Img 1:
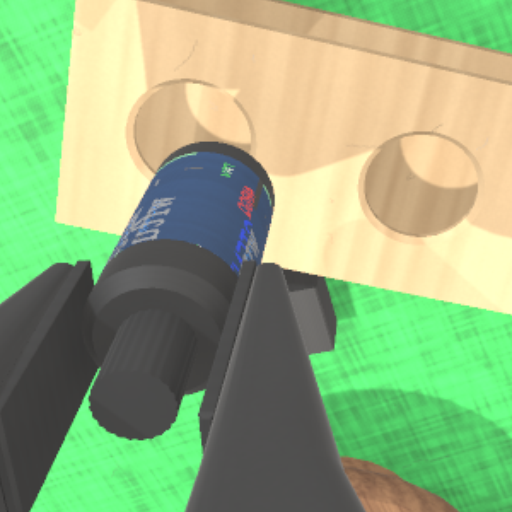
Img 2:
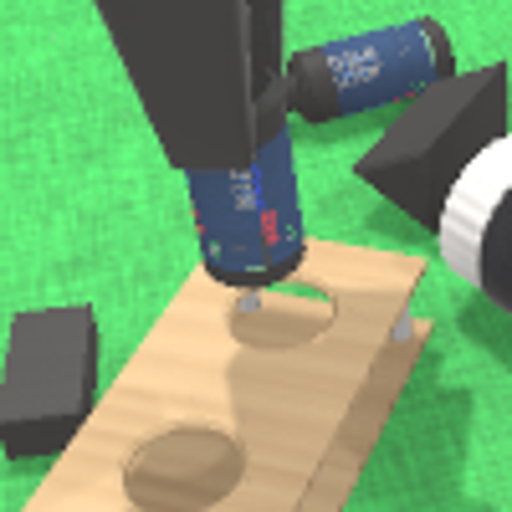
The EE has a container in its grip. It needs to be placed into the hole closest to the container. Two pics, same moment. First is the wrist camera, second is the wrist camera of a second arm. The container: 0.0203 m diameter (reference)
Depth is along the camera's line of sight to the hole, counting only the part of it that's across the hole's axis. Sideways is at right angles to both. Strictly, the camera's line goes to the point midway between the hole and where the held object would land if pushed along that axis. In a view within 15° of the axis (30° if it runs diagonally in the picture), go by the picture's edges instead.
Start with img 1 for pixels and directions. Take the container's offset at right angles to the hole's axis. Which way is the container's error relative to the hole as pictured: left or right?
Right
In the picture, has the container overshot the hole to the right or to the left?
It has overshot to the right.
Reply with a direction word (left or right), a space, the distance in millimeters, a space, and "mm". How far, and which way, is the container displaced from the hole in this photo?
right 8 mm
